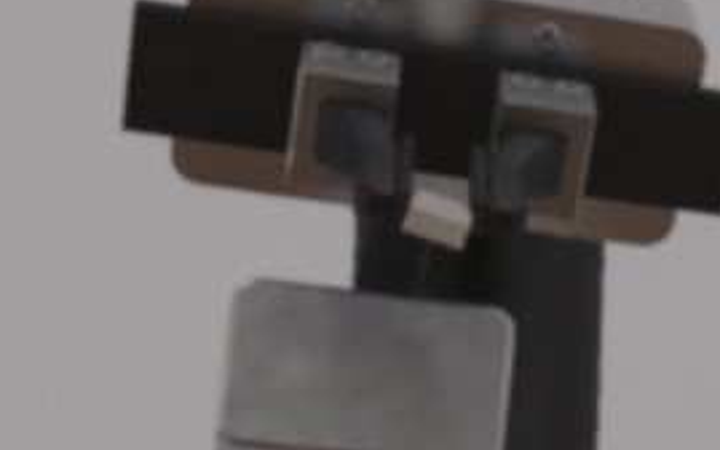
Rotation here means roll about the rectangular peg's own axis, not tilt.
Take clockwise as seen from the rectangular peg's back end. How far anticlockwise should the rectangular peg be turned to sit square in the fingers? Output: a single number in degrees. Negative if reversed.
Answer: -11

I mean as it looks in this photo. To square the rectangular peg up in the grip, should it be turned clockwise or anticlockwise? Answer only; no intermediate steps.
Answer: Anticlockwise
